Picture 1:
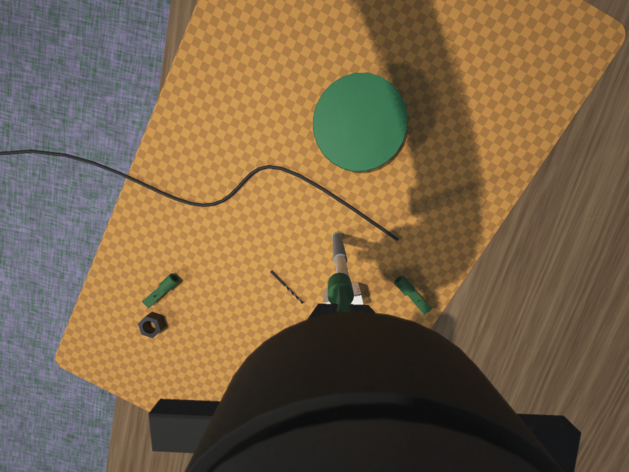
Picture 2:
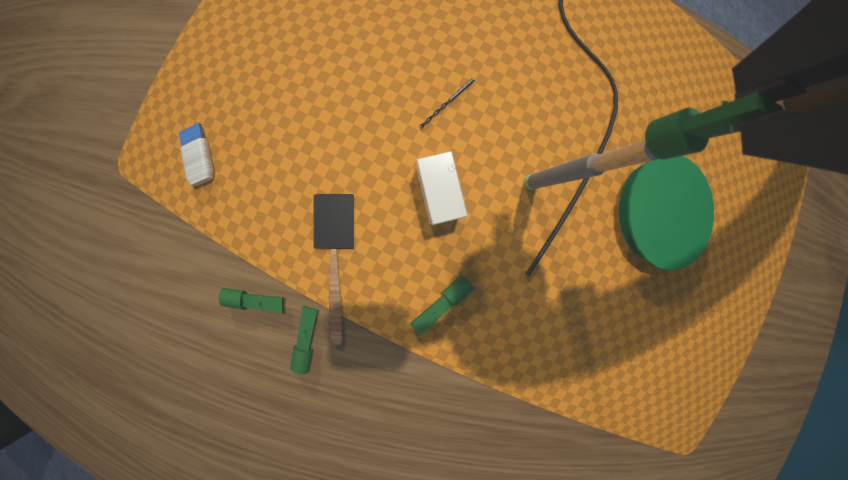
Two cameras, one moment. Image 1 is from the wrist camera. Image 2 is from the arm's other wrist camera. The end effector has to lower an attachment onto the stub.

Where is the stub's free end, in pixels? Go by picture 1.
(343, 279)

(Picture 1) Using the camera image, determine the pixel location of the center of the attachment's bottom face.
(339, 283)

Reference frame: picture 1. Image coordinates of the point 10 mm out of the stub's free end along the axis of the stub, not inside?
(344, 284)

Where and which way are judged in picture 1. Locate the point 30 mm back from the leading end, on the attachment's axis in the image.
(341, 303)

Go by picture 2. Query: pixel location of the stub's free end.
(653, 149)

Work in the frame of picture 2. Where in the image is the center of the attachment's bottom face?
(660, 139)

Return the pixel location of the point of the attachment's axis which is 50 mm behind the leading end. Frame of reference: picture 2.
(764, 109)

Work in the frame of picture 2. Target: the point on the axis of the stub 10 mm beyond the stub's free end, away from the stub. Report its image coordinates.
(668, 145)

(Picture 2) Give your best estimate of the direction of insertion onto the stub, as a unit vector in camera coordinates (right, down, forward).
[-0.05, -0.03, 1.00]

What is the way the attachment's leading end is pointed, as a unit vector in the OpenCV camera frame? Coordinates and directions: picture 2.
[-0.05, -0.03, 1.00]

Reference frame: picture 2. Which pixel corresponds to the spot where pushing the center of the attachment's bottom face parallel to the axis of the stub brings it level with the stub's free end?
(650, 142)

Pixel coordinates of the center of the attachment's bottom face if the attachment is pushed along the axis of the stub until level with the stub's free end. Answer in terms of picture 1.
(339, 280)

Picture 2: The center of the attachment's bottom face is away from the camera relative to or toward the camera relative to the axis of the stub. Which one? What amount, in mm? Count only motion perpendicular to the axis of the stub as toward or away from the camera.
toward, 0.2 mm

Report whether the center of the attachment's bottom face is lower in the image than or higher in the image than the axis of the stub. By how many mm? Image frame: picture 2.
higher, 2.8 mm

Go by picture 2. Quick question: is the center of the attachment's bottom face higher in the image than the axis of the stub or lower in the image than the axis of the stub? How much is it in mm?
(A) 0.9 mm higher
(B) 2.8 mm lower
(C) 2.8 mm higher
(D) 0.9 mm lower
C

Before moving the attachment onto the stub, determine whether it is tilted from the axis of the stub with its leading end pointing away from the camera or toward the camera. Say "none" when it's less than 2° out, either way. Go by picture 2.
none
